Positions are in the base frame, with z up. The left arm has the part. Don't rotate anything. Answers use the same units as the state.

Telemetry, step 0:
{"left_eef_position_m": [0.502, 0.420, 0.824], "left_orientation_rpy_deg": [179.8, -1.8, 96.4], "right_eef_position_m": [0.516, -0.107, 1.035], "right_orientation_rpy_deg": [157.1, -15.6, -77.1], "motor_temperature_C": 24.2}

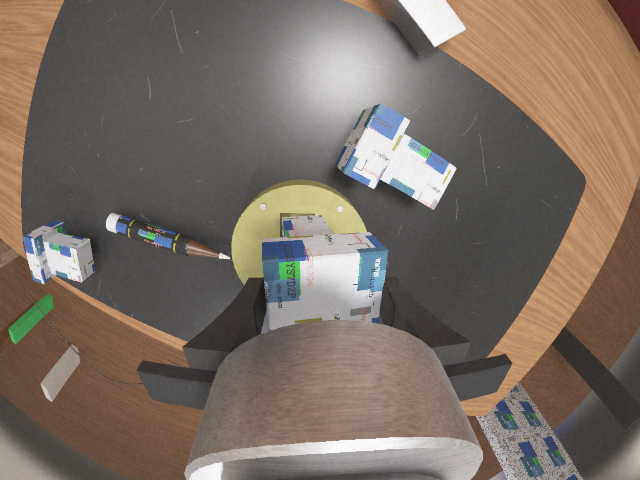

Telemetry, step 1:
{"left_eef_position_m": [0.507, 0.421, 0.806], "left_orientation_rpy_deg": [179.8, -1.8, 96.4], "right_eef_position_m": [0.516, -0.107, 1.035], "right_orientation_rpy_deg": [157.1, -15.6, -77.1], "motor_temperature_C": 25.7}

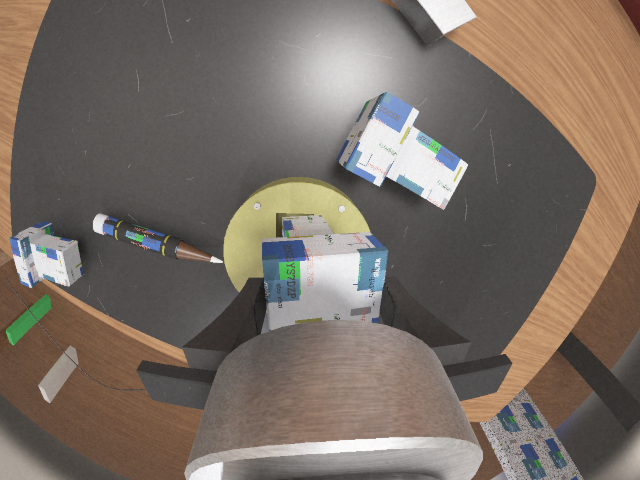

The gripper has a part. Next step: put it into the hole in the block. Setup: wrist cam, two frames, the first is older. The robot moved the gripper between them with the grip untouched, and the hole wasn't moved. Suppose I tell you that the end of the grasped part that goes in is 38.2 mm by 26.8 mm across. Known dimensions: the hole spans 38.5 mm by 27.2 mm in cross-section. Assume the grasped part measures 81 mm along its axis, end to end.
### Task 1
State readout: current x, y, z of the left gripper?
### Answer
[0.507, 0.421, 0.806]

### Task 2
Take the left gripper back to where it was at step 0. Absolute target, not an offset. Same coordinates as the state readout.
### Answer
[0.502, 0.420, 0.824]

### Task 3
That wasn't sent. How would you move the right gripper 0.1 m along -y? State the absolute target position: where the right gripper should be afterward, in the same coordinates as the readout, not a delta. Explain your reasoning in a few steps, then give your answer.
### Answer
Now at [0.516, -0.107, 1.035]
Move by [0.000, -0.100, 0.000]
x: 0.516 + 0.000 = 0.516
y: -0.107 - 0.100 = -0.207
z: 1.035 + 0.000 = 1.035
=> [0.516, -0.207, 1.035]
